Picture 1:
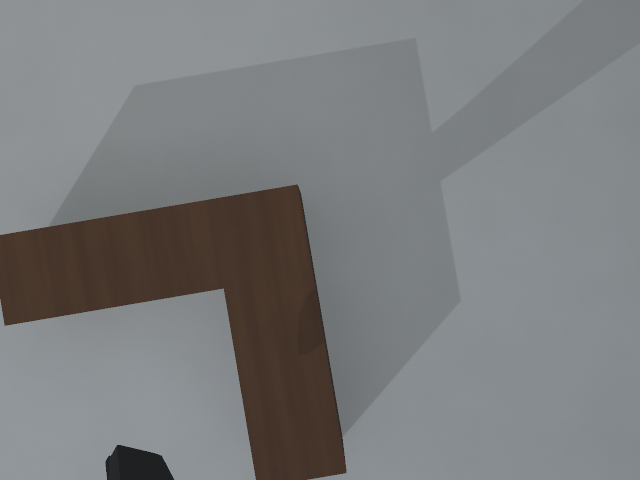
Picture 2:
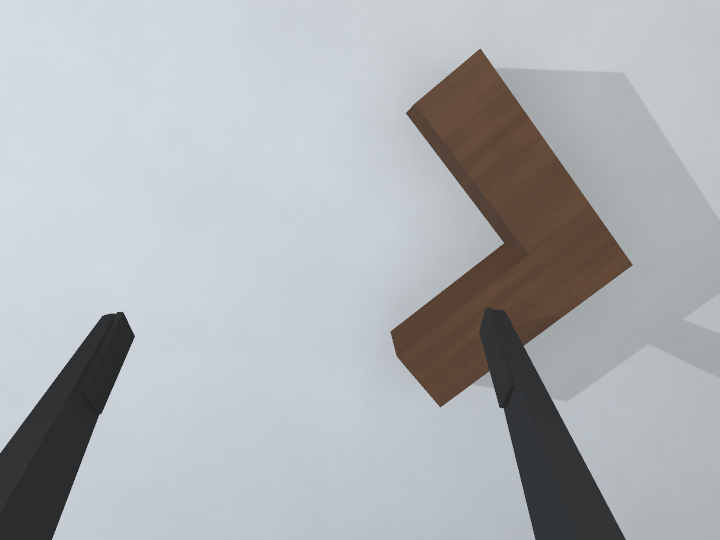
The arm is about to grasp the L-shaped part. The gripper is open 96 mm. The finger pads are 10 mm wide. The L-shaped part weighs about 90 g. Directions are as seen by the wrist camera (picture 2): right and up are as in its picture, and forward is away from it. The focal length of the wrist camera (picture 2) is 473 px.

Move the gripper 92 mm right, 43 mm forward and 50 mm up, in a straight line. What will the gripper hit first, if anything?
Nothing

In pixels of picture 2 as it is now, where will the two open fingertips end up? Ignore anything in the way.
(440, 171) and (701, 169)

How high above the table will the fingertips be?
35 mm

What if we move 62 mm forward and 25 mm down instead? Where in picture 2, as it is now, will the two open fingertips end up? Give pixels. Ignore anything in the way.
(204, 367) and (442, 364)

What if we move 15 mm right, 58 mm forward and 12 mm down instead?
(240, 337) and (483, 334)

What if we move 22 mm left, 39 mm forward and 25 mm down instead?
(121, 381) and (392, 378)

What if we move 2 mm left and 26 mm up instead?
(122, 227) and (474, 225)
